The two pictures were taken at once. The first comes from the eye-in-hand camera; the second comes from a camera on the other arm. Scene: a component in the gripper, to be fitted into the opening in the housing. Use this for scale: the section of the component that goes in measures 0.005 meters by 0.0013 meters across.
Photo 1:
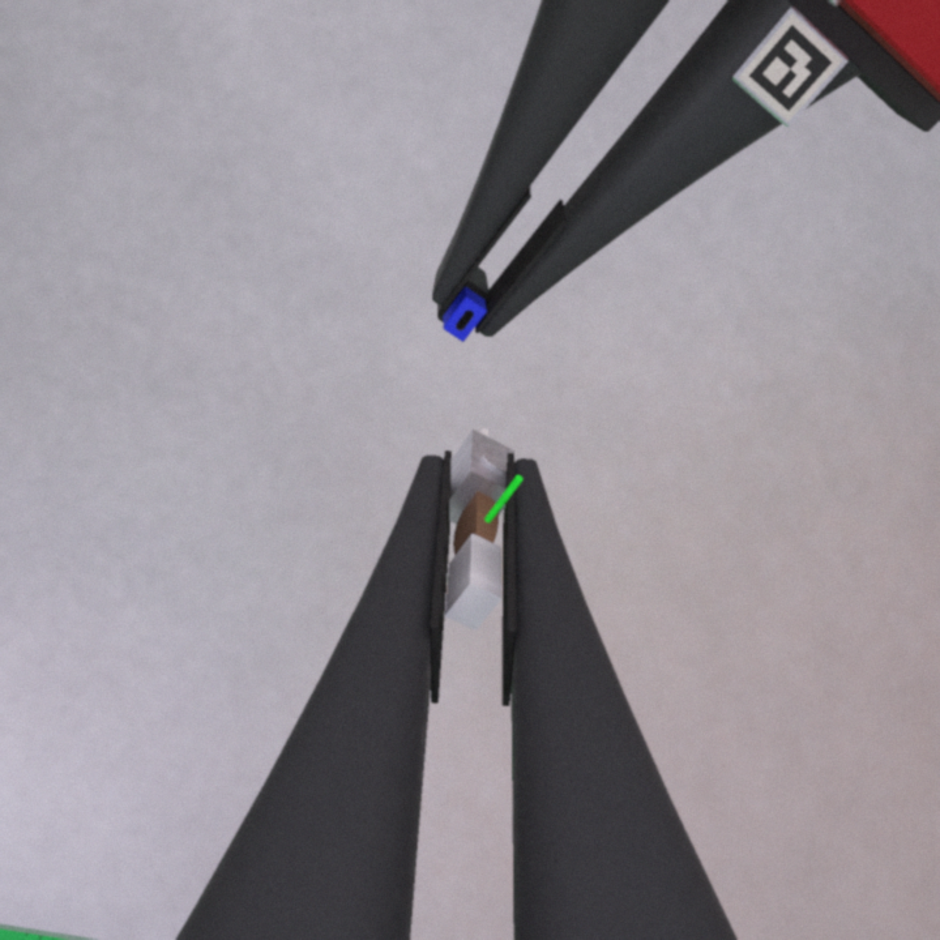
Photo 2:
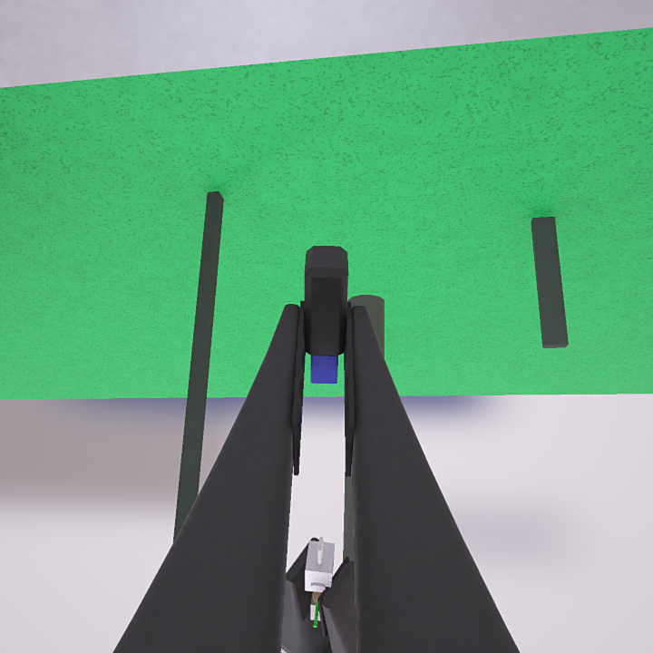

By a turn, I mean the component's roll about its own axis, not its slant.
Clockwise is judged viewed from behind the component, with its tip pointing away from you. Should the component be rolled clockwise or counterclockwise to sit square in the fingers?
Counterclockwise

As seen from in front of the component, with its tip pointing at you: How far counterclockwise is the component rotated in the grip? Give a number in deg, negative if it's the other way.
29

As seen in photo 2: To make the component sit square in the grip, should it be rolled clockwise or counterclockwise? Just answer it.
Clockwise

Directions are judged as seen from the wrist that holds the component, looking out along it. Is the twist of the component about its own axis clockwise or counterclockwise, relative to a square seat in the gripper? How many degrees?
29 degrees clockwise
